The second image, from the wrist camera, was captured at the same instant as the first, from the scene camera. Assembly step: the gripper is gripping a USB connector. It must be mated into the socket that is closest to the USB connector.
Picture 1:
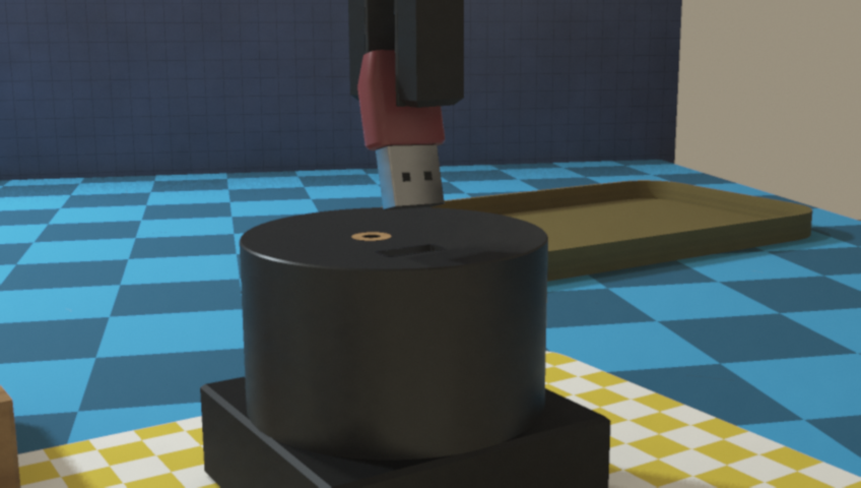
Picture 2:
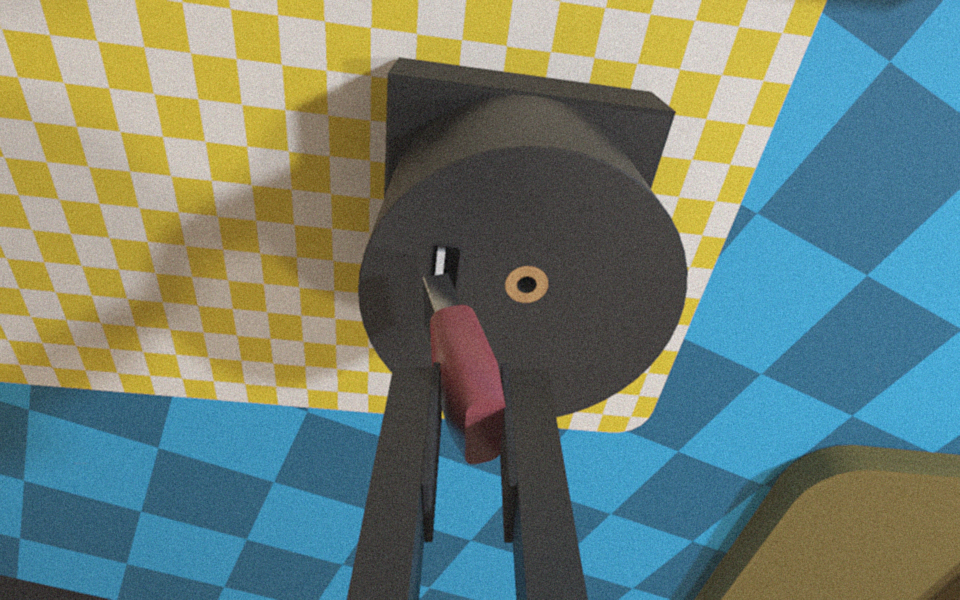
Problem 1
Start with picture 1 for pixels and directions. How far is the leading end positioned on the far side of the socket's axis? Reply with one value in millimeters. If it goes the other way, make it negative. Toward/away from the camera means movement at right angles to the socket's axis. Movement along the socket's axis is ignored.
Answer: -1

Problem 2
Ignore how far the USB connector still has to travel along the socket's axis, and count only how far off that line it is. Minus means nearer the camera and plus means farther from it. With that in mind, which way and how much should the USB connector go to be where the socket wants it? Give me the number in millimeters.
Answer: +1 mm

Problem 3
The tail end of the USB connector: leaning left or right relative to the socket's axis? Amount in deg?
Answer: 7° left

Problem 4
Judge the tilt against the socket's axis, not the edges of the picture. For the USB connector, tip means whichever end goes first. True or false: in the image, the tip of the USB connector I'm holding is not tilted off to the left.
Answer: True

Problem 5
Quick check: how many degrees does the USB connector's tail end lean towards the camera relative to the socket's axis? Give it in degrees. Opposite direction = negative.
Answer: -15

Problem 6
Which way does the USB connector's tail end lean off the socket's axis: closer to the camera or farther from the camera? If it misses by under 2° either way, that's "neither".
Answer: farther

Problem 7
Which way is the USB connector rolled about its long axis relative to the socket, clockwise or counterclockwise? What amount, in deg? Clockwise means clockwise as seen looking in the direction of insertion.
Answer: 6° counterclockwise
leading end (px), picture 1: (414, 207)
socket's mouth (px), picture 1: (411, 250)
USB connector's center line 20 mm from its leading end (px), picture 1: (401, 106)
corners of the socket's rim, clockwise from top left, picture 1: (376, 251), (431, 244), (445, 249), (389, 256)
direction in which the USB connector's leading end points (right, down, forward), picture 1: [0.13, 0.99, -0.04]
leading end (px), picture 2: (435, 301)
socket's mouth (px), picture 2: (443, 275)
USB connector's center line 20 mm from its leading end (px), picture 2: (464, 380)
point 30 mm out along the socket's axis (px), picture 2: (432, 382)
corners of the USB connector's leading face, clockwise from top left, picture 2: (422, 275), (447, 272), (448, 325), (424, 329)
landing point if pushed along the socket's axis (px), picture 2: (438, 276)
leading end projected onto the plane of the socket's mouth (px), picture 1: (414, 251)
